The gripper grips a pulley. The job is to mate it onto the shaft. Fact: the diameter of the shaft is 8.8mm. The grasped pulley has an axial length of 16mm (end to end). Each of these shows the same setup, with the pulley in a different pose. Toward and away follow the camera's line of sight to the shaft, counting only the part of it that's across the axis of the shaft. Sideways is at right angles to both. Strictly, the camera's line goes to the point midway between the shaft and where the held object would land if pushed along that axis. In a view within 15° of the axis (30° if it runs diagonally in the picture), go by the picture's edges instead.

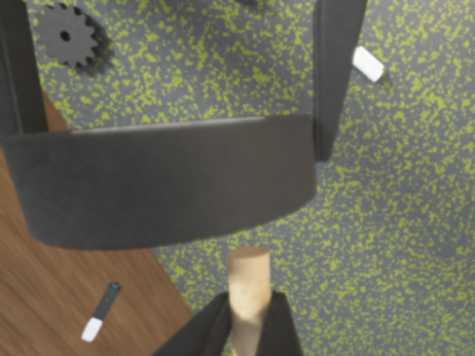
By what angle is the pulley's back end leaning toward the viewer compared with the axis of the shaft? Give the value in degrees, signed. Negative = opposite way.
+4

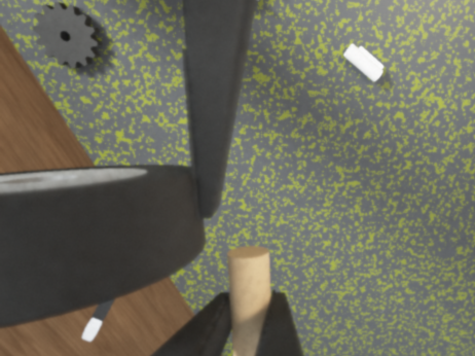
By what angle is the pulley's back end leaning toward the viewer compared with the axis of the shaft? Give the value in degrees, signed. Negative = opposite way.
0

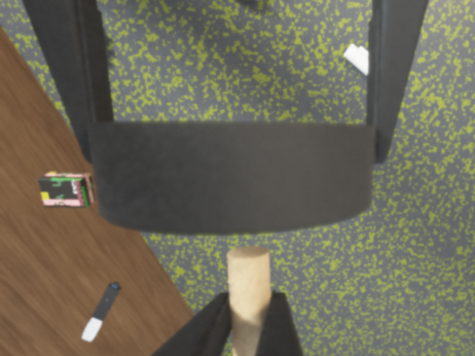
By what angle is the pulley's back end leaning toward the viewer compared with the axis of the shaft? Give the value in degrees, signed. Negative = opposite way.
0
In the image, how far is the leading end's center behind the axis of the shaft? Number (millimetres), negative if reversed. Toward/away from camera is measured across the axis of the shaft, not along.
0.0

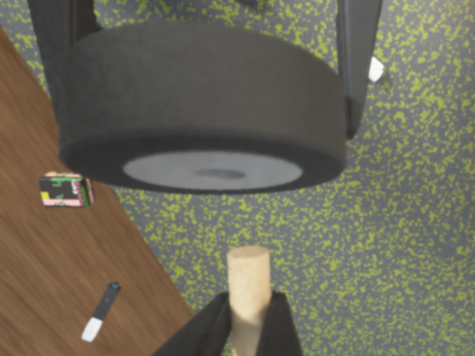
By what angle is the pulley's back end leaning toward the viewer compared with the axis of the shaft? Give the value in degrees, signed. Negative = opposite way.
-18

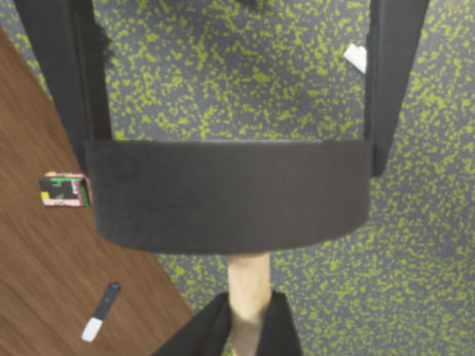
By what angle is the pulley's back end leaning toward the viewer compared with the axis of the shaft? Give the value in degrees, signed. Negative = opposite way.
0
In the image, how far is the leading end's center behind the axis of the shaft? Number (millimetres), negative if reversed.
-0.3

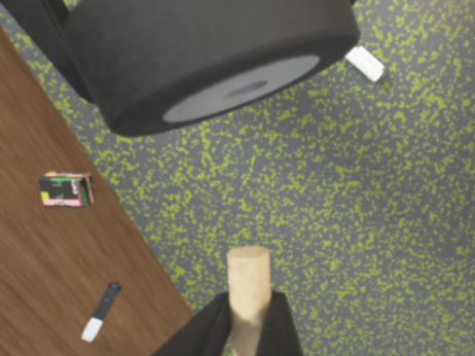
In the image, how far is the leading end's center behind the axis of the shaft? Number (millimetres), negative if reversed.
+4.4

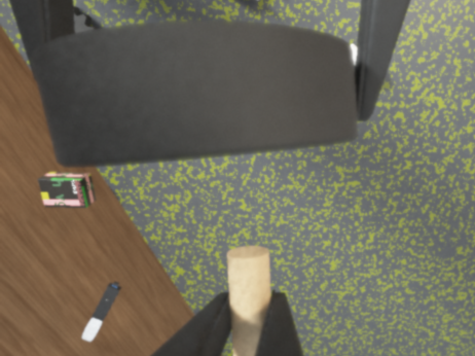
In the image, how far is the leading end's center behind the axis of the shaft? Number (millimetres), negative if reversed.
-2.5

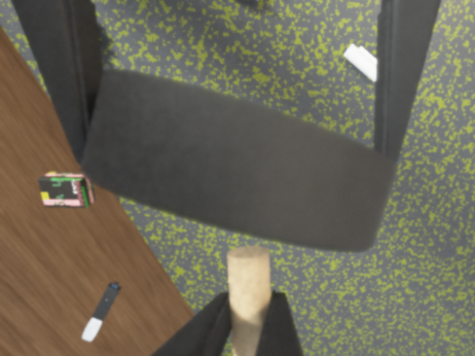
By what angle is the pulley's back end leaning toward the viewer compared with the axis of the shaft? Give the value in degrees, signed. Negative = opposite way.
-4
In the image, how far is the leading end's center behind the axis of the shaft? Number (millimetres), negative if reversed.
-6.4
